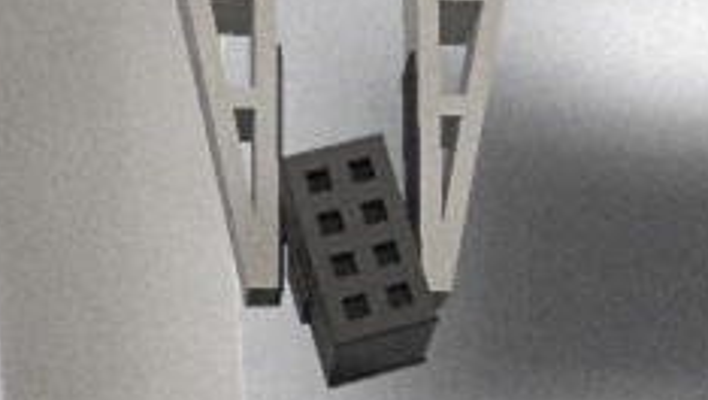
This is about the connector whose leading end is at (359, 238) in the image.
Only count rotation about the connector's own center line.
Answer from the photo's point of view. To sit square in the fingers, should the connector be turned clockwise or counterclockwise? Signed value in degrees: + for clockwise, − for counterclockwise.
15
